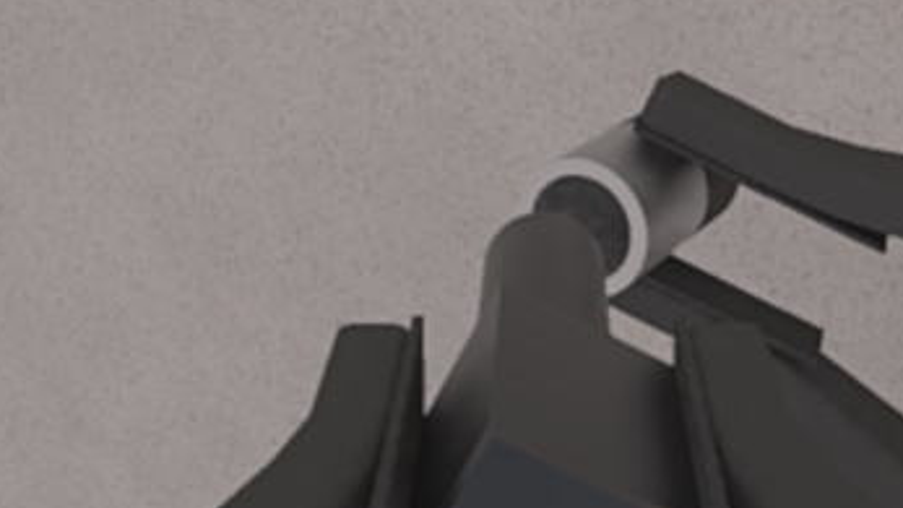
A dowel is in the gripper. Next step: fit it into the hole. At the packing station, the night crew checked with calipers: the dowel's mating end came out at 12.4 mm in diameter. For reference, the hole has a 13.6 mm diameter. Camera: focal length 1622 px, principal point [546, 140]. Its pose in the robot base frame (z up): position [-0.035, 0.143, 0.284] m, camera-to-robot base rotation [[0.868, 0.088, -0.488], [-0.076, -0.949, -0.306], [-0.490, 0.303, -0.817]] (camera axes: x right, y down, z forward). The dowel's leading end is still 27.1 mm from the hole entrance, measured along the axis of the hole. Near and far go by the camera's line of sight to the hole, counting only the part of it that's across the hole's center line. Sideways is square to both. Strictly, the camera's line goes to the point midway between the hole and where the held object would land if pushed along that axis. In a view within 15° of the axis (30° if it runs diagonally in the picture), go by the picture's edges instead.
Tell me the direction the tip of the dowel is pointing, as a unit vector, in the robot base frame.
[-0.49, -0.04, -0.87]
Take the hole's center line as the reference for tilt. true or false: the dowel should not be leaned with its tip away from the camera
true
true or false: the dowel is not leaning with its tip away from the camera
false
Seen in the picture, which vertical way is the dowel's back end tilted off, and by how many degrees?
Down, 16°
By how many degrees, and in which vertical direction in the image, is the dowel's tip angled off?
16° up
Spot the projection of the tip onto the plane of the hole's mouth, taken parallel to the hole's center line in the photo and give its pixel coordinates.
[652, 195]
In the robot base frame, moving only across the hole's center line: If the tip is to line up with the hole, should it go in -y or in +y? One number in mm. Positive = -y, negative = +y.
5
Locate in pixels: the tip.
[543, 267]
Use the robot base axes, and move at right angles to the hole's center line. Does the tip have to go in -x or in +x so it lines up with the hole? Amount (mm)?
-x, 10 mm
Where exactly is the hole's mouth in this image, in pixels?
[580, 228]
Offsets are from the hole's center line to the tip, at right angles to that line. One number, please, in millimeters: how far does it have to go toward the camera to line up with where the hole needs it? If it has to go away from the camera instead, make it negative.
-11 mm
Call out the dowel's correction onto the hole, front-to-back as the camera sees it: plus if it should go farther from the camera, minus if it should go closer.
+11 mm
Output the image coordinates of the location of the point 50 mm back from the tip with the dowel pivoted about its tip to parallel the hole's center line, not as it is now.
[235, 471]
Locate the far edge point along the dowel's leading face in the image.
[503, 301]
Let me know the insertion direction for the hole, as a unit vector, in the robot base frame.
[-0.03, -0.06, -1.00]
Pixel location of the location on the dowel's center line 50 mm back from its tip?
[542, 501]
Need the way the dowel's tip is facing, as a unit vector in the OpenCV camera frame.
[0.00, -0.26, 0.96]
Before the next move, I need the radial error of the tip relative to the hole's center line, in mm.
11 mm
